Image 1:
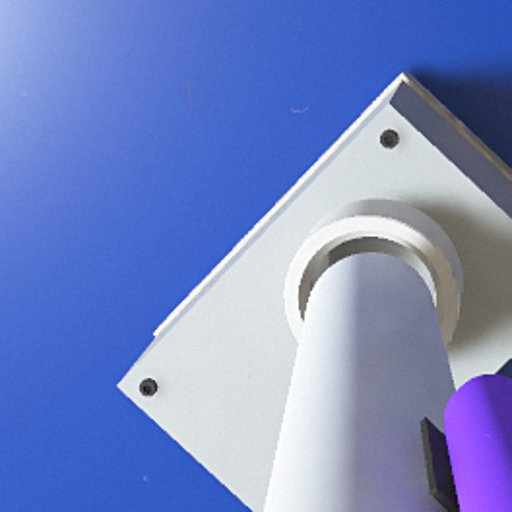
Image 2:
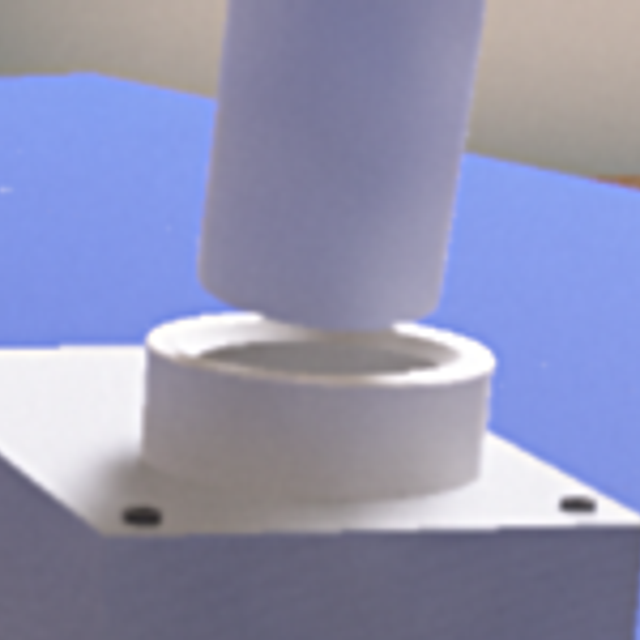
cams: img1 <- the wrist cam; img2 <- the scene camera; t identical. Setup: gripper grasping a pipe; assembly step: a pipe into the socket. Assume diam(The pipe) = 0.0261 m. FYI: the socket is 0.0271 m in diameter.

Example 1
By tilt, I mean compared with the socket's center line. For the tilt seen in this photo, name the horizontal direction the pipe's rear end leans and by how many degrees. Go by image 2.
Right, 3°
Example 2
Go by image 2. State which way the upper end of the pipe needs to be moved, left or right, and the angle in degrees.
Left, 3 degrees
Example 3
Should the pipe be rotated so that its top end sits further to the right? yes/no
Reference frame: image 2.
no
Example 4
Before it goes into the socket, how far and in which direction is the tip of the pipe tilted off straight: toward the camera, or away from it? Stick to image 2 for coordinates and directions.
11° away from the camera
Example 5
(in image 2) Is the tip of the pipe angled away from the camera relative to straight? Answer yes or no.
yes
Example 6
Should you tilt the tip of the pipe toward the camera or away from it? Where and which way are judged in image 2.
toward
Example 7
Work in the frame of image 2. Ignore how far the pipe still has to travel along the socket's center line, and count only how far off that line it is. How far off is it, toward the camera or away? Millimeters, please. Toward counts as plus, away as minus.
+0.7 mm
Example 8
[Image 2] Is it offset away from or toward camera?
Toward
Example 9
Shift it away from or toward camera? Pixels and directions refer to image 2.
Away
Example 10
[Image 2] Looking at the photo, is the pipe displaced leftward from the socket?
Yes
